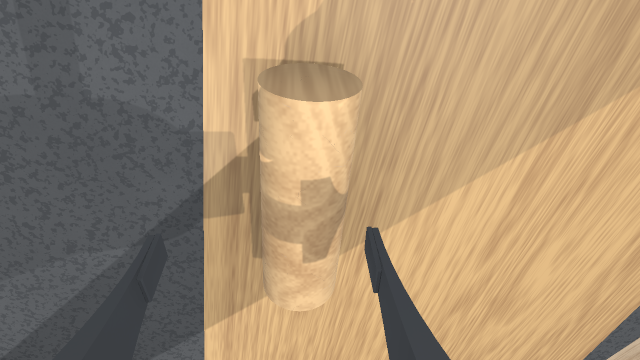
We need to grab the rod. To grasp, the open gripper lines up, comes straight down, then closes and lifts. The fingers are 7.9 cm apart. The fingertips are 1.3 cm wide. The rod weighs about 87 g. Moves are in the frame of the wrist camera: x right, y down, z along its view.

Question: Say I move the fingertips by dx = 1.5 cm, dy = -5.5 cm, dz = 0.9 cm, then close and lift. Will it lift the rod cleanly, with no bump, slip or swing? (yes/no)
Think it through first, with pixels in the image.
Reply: Open fingertips: (209, 107) and (397, 104)
Their height above the table: 1.2 cm
Way in: clear.
The fingers overlap it by 2.8 cm from their tips.
Width at the pads: 3.9 cm
Once gripped, the pads press on it head-on.
Weight: about 87 g
Center of mass: (303, 199), 4.4 cm horizontally from the middle of where it's gripped
The pads can hold that.
Answer: yes

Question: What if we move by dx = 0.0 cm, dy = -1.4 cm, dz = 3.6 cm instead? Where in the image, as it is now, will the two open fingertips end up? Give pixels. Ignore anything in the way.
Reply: (195, 203) and (356, 199)

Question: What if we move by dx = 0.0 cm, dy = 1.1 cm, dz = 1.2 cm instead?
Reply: (176, 266) and (361, 259)
